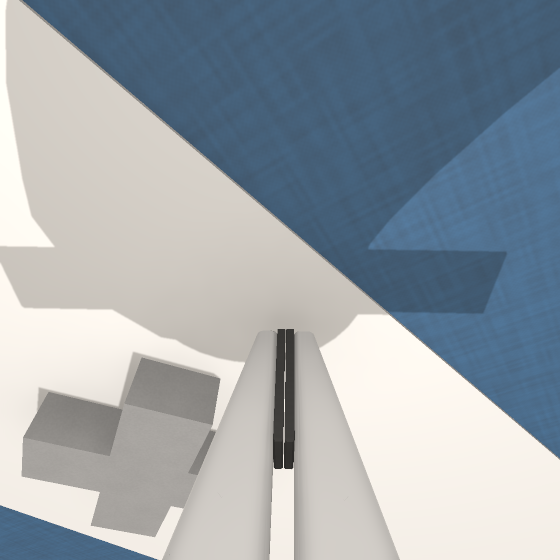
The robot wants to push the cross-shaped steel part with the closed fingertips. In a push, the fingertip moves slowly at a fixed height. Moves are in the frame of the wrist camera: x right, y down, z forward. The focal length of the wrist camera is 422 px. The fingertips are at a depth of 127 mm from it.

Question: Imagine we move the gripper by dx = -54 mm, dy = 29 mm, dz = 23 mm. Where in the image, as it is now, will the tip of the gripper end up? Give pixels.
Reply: (134, 413)

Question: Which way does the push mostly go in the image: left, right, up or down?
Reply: left

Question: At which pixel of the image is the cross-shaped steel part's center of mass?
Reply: (149, 459)

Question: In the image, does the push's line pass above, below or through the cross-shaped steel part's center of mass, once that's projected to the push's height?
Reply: Above it

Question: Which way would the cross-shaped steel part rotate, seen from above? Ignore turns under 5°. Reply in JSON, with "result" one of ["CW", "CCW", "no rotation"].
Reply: {"result": "CCW"}
